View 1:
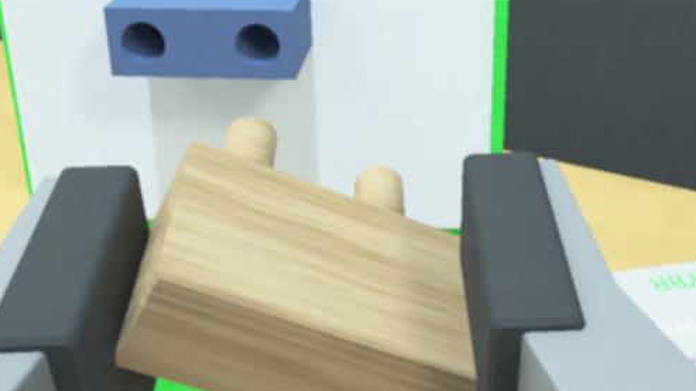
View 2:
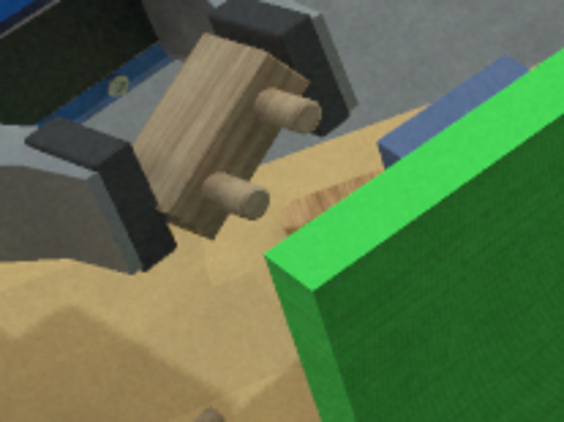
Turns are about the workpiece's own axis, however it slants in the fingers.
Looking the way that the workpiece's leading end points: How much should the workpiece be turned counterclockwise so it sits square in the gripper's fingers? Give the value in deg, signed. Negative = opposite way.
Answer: +28
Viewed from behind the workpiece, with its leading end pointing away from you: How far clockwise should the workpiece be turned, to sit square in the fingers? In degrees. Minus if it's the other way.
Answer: -28
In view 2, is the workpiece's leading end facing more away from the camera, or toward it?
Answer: Toward
